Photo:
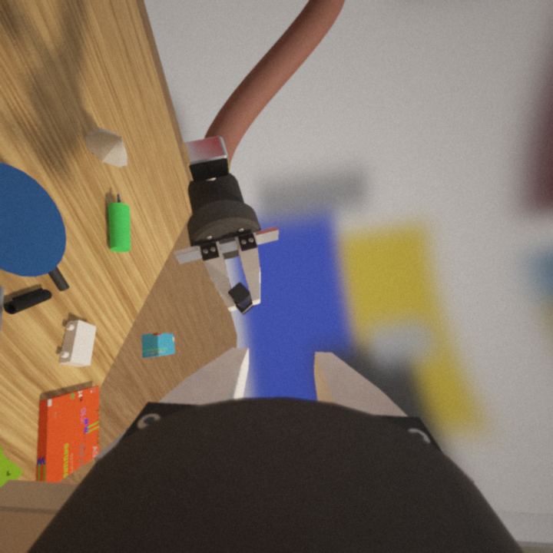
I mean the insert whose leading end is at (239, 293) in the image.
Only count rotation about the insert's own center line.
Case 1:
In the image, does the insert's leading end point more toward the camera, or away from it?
toward

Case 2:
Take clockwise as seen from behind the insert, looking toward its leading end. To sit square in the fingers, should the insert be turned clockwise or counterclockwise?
counterclockwise

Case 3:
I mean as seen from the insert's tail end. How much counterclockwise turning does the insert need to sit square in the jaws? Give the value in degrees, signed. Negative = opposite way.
26

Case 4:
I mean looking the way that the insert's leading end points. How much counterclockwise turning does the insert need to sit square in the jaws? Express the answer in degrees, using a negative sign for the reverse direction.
26

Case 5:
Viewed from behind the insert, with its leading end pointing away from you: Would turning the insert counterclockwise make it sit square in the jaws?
yes
